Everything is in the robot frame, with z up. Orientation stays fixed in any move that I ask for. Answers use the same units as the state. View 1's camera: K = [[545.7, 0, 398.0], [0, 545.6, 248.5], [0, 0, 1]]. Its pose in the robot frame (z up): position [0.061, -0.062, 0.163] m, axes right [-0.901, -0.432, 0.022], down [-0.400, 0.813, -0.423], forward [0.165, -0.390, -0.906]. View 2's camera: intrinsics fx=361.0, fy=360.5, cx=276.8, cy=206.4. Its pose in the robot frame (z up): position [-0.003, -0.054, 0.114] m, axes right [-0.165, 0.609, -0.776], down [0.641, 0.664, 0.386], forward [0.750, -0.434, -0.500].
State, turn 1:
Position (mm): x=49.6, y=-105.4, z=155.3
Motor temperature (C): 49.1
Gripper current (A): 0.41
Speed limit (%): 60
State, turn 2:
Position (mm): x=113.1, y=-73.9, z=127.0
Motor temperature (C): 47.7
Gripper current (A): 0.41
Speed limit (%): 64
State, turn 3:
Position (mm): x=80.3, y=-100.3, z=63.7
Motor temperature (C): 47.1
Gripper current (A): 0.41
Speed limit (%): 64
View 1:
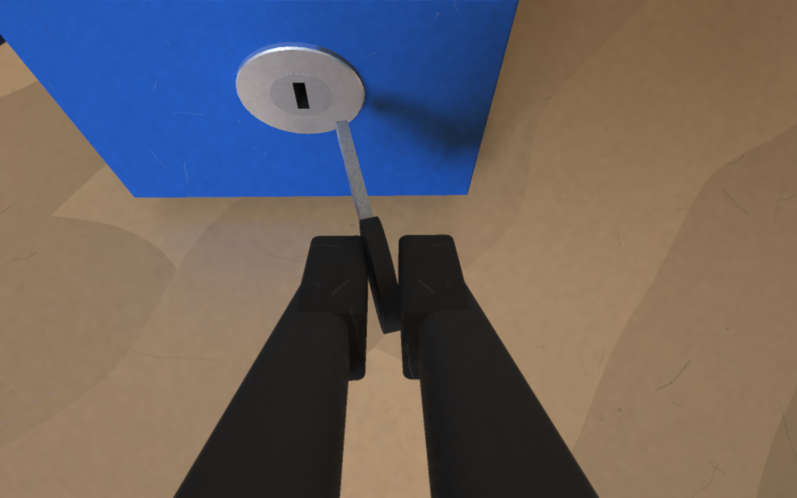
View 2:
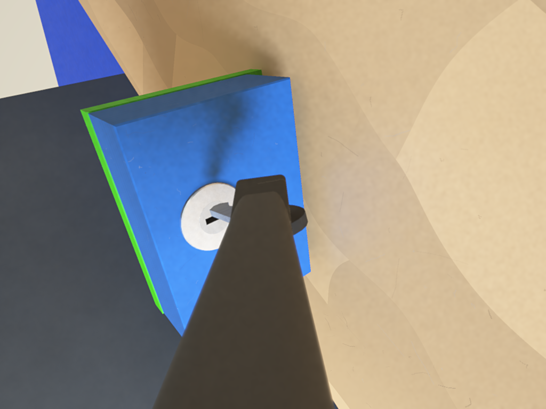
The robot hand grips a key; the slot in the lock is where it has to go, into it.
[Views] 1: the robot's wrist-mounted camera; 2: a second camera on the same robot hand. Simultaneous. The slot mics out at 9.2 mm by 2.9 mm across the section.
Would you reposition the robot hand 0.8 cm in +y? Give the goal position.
x=80.3, y=-92.3, z=63.7
